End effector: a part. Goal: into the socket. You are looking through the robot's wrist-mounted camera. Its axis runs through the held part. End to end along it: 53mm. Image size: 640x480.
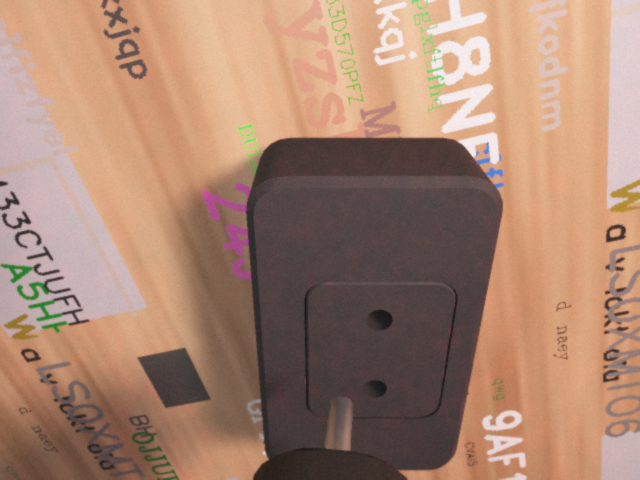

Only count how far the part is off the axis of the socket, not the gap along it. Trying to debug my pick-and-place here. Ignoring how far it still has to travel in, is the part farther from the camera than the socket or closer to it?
Farther
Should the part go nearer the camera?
Yes
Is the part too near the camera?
No
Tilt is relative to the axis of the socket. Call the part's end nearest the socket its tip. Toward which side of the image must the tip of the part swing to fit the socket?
Left
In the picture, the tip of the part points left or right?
right
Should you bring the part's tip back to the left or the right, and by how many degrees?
The left, 6.1°
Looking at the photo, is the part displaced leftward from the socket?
Yes
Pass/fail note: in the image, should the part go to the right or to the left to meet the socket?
To the right
